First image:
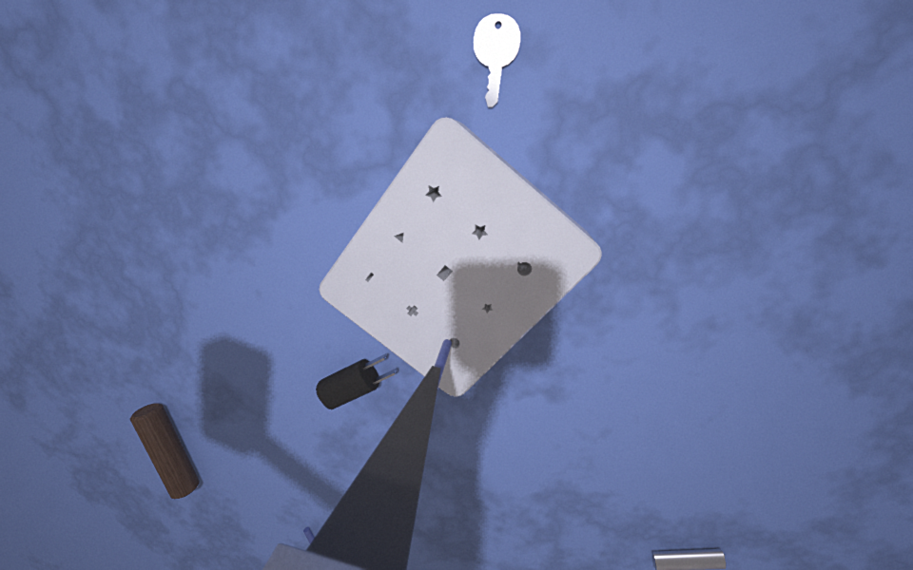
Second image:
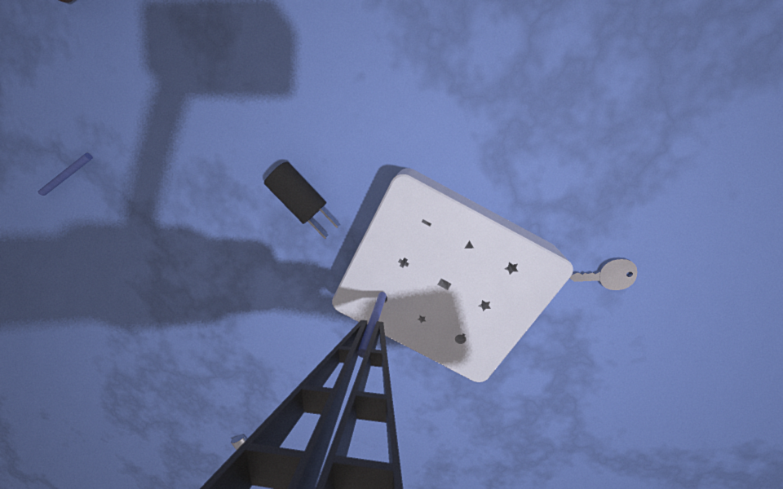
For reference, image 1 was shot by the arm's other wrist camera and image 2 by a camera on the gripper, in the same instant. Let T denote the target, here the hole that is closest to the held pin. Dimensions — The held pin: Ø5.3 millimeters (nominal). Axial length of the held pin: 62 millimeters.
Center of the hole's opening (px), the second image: (382, 298)
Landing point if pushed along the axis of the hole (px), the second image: (382, 293)
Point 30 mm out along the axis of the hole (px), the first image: (445, 371)
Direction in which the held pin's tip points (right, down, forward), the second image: [0.14, -0.33, 0.93]
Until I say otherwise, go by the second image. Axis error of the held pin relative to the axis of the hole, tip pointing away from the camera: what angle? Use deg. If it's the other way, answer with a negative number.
0
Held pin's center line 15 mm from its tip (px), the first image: (442, 356)
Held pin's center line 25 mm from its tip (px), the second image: (375, 314)
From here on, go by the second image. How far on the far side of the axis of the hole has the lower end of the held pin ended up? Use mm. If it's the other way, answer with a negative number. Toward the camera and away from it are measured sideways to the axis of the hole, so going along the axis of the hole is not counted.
-4
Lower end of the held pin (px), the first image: (447, 343)
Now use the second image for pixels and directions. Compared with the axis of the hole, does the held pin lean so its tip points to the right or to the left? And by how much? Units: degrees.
0 degrees
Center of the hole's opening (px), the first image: (454, 343)
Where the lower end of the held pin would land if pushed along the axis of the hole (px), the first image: (447, 341)
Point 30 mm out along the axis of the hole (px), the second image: (374, 322)
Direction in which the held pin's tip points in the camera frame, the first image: [0.14, -0.33, 0.93]
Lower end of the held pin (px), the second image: (382, 295)
